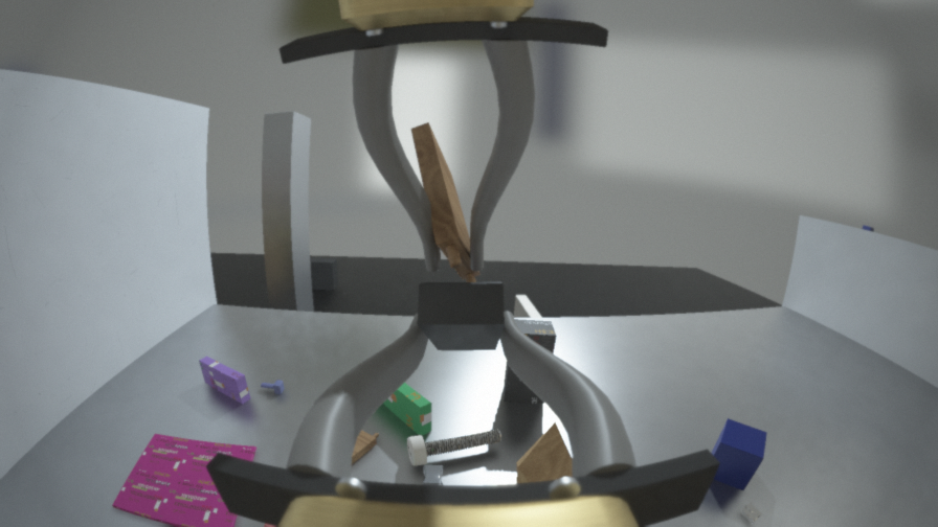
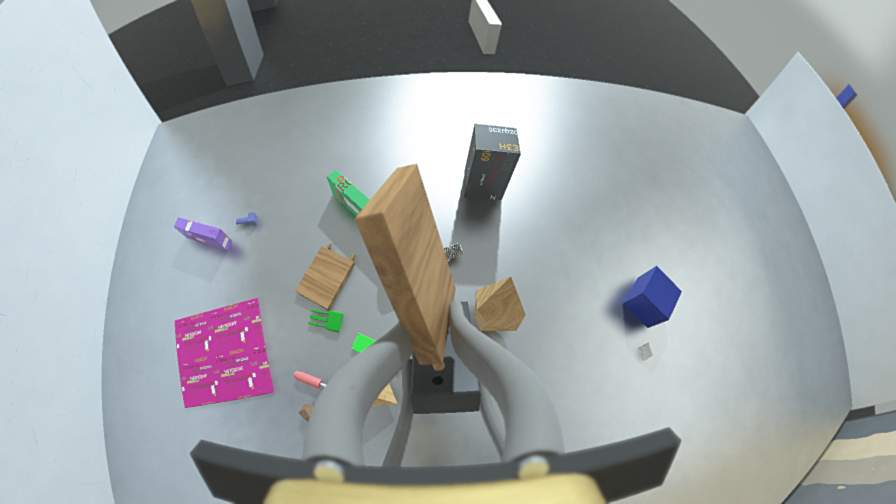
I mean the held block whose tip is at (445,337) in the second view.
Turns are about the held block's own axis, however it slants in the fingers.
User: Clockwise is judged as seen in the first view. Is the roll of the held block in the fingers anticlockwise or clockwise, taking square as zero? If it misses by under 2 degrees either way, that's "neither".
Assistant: anticlockwise
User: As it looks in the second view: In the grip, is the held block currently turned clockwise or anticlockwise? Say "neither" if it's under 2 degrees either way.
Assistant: clockwise
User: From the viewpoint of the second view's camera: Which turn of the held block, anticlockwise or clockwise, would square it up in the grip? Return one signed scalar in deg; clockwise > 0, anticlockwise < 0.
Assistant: -10
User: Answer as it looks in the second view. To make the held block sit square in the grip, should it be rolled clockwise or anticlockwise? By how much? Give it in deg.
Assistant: 10 degrees anticlockwise
